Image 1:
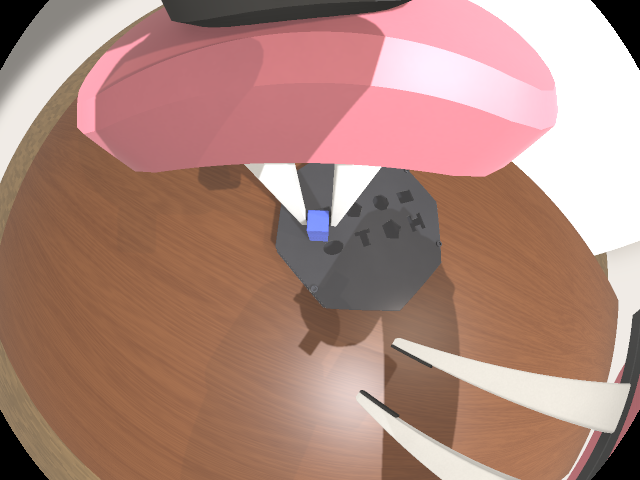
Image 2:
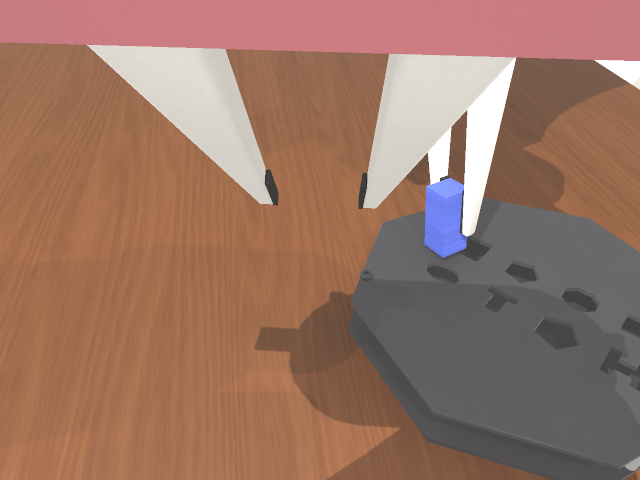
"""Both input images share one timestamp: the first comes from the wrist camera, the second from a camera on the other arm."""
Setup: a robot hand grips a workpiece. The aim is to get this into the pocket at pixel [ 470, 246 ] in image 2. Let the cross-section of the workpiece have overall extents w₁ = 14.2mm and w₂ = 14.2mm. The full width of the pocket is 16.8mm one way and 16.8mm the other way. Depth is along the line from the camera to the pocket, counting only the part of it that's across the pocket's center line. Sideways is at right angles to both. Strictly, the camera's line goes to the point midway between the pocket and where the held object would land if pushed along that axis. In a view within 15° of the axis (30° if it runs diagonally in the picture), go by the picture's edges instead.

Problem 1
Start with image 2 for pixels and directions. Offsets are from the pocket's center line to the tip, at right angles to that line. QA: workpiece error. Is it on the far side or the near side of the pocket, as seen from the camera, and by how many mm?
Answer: Near side, 8.8 mm
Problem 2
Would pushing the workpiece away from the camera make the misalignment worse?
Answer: No
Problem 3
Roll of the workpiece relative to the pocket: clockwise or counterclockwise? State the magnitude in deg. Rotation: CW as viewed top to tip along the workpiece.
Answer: clockwise, 21 degrees
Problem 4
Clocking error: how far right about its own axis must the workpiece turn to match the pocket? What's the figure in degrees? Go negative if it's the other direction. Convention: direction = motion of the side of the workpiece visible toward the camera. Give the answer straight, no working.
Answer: 21
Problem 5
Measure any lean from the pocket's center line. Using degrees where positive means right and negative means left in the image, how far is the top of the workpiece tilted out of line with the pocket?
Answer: -8°
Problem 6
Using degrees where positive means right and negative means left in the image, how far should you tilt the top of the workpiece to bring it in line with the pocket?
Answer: 8°
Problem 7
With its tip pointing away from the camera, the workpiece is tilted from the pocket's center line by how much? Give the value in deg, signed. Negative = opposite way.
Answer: -3
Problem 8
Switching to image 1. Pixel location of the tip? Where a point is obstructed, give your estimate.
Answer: (319, 232)
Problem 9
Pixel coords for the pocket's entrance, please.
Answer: (323, 217)
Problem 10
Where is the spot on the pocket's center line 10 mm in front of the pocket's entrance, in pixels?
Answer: (324, 212)
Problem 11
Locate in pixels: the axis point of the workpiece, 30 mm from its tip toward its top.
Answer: (318, 221)
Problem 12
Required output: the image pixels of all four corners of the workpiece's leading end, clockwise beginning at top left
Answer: (311, 223), (328, 224), (327, 241), (310, 240)
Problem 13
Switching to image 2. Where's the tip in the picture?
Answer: (445, 246)
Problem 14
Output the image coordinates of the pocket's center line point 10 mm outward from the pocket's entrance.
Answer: (474, 230)
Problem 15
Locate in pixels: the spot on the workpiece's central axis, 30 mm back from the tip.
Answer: (447, 193)
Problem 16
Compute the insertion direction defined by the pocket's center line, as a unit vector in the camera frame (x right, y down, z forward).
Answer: [-0.03, 0.78, 0.62]
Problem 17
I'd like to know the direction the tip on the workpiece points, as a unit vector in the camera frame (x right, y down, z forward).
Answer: [0.08, 0.84, 0.54]
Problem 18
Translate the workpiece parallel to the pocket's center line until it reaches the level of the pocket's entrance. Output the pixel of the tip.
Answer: (444, 251)
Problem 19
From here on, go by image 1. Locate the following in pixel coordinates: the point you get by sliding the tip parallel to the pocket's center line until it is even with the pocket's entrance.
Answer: (319, 233)
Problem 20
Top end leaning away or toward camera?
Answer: toward
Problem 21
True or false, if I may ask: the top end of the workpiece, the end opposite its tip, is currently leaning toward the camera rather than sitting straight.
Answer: True
